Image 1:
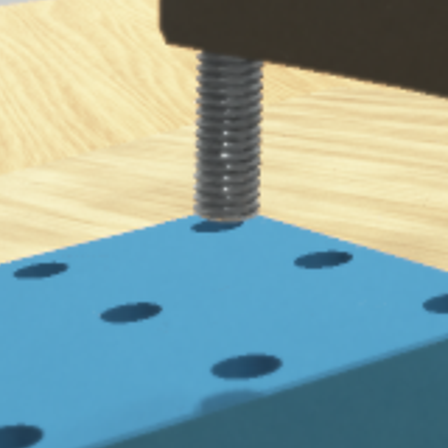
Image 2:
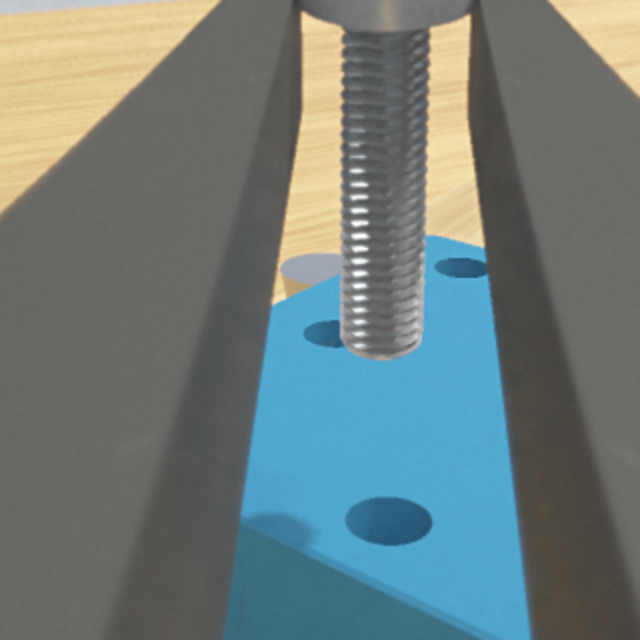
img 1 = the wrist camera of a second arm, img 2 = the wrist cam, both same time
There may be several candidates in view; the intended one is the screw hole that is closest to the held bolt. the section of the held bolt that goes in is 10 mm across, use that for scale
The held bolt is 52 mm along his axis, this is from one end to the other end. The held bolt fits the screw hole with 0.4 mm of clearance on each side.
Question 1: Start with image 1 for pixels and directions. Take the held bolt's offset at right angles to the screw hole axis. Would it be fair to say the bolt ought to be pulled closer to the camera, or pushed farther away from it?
pushed

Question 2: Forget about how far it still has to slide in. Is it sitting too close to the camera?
Yes

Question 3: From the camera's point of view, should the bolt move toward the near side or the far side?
Toward the far side.

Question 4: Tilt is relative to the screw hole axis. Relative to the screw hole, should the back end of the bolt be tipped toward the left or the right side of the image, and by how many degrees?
Toward the left side, 8 degrees

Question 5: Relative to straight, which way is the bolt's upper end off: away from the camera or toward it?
Its upper end is off toward the camera.
